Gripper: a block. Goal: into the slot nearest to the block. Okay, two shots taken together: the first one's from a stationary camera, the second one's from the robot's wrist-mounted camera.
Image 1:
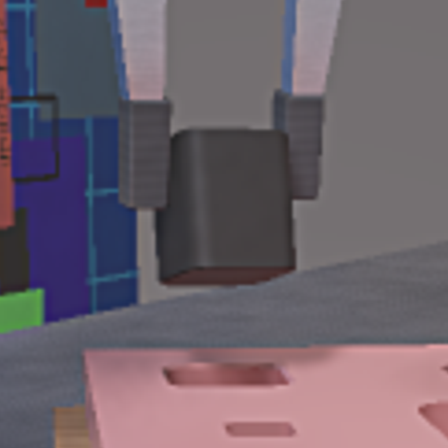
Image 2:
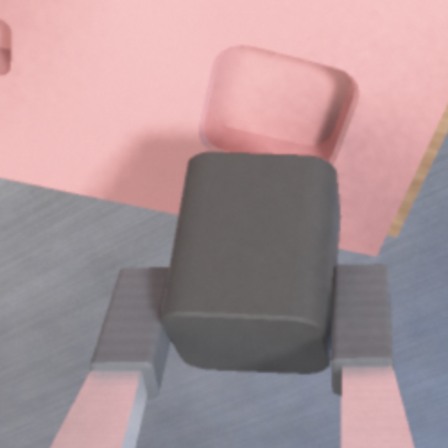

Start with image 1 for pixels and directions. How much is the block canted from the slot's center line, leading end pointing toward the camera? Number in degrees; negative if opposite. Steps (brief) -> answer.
If it were straight, the block would be seen about 82° from end-on
It's seen about 98° from end-on
Its rear end leans 98 - 82 = 16° away from the camera, so its leading end points toward the camera
Final answer: 16
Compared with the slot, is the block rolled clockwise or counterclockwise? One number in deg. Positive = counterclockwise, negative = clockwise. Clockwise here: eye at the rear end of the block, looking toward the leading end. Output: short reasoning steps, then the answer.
Across its leading end, its midline runs from (174,277) to (277,277)
Matched to the slot, that would run from (171,280) to (282,275)
So it's rolled about 17° counterclockwise
Final answer: 17
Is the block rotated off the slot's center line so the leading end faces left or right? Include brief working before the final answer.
Leading end at (227,277)
20 mm back along its center line: (220,180)
If it were straight, that would be at (226,179)
The difference has a component of 6.5 px left
At about 4.84 px/mm, that's 6.5 / 4.84 = 1.3 mm
Its rear end leans asin(1.3 / 20) = 4° that way, so its leading end points right
Final answer: right
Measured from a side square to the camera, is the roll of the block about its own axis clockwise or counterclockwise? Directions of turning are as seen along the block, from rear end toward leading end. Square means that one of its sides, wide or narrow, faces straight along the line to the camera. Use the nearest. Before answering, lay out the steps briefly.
Across its leading end, its midline runs from (174,277) to (277,277)
Square to the camera, that would run from (171,281) to (282,274)
So it's rolled about 24° counterclockwise
Final answer: counterclockwise
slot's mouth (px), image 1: (227,374)
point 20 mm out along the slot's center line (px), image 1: (227,279)
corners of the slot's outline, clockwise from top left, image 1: (163,364), (277,362), (294,384), (173,387)
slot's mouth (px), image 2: (277,114)
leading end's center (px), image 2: (267,190)
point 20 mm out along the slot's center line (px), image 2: (268,188)
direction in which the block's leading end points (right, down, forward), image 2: [0.05, -0.87, 0.48]
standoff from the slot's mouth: 20.4 mm
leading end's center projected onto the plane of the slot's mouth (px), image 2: (277,114)
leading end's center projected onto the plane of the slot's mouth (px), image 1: (227,374)
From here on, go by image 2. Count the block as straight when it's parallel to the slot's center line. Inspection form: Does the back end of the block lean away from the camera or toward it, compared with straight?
The back end leans 16° away from the camera.
